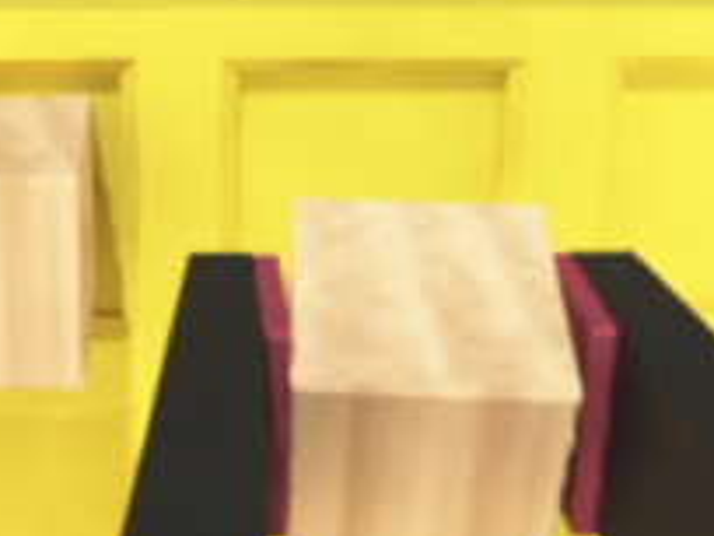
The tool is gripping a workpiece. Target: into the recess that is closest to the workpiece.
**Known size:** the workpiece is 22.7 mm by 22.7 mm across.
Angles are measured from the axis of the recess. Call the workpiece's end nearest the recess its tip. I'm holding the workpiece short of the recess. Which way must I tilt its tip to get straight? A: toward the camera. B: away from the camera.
B
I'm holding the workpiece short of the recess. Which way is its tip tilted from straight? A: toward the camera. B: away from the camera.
A
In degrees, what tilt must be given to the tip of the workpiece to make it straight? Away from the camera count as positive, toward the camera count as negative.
+12.4°
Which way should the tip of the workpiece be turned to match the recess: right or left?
Left
